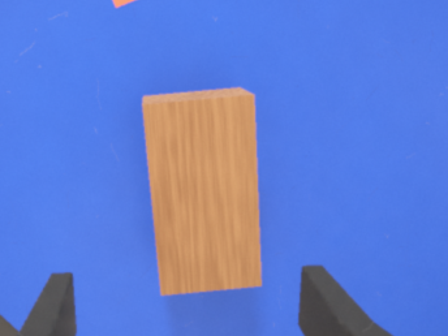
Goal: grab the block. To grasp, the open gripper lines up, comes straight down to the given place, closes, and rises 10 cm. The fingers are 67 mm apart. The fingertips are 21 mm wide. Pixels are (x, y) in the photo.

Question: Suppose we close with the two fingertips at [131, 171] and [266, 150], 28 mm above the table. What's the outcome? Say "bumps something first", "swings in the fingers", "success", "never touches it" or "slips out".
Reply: success
